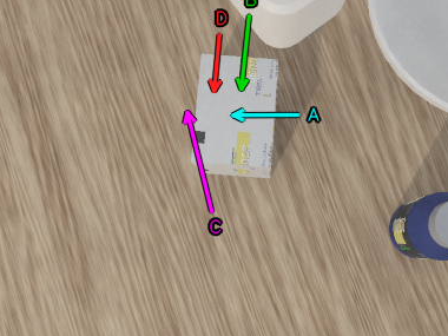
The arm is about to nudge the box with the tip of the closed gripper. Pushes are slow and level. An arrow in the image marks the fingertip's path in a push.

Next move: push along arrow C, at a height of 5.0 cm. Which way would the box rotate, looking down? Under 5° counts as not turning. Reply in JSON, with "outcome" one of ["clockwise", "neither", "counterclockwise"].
{"outcome": "clockwise"}

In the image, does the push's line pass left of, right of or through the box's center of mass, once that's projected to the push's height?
Left of it

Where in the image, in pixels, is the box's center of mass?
(237, 119)

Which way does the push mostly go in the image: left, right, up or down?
up
